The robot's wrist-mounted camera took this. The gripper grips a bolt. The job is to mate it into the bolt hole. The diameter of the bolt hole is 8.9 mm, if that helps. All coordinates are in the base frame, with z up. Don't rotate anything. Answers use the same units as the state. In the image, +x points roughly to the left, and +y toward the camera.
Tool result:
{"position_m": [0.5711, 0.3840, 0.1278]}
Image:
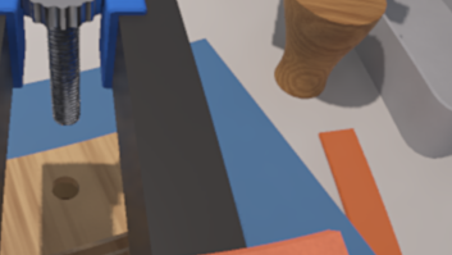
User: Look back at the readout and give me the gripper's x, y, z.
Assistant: [0.5711, 0.3840, 0.1278]

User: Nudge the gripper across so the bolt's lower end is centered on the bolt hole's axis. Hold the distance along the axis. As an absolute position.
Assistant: [0.5705, 0.3914, 0.1278]

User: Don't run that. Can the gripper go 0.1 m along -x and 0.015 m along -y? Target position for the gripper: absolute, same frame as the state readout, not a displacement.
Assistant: [0.4711, 0.3690, 0.1278]
